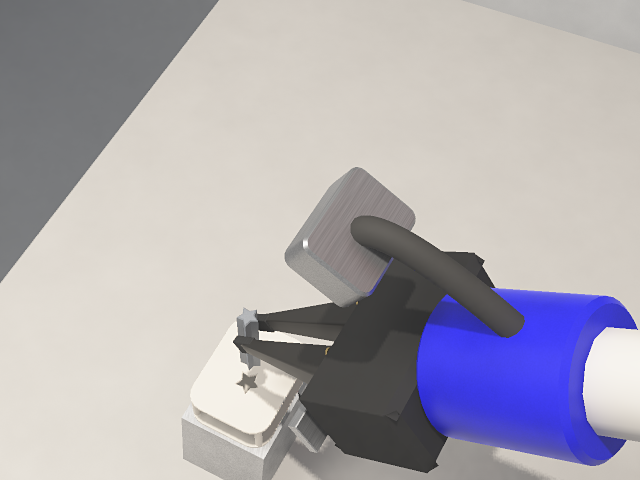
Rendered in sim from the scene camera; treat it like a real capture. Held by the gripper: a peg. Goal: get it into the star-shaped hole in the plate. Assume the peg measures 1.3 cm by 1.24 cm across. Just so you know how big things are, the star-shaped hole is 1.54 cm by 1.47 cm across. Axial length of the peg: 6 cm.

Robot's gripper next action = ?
Twist the peg 2.1 degrees anticlockwise, as seen from its tail end. Shift the peg 3.4 mm to the left and 2.2 mm further from the camera. Then slide it straight in.
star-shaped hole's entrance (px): [247, 382]
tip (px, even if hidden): [251, 361]
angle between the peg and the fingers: 54.1 degrees
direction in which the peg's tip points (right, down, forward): [-0.03, 0.54, 0.84]
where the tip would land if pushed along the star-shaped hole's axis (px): [253, 384]
